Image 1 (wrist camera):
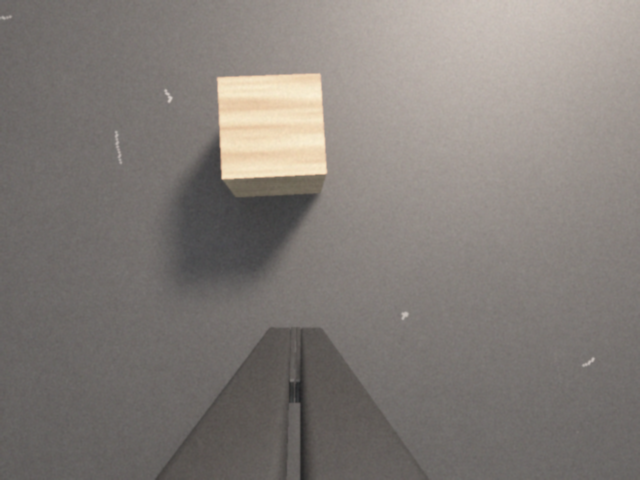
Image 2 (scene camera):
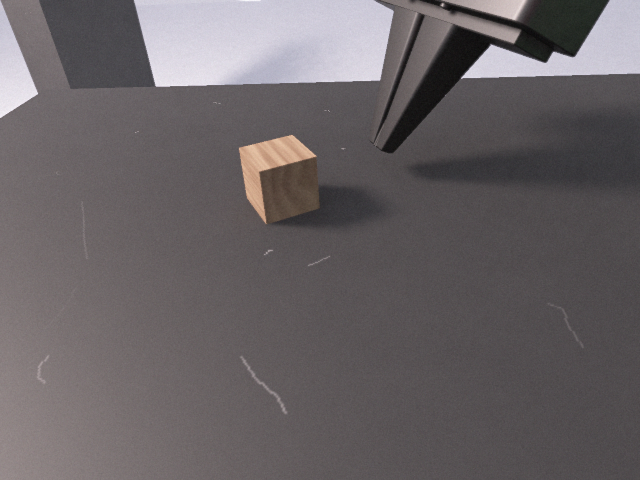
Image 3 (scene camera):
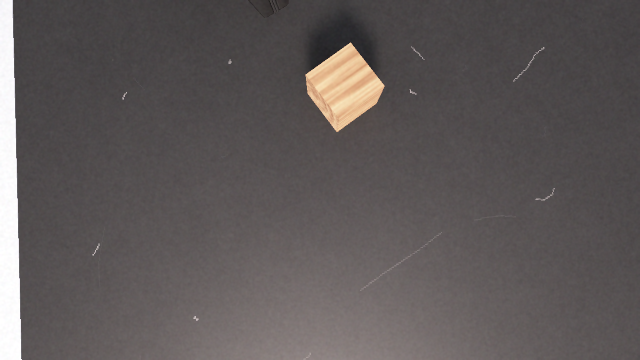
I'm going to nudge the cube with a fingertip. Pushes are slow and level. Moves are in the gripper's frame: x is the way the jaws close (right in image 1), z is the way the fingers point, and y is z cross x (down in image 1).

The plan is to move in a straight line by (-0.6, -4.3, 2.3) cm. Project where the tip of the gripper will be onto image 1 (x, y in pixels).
(277, 172)

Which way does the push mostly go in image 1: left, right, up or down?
up

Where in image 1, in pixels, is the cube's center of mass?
(274, 140)

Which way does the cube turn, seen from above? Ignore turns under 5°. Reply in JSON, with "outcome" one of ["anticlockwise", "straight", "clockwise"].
{"outcome": "straight"}
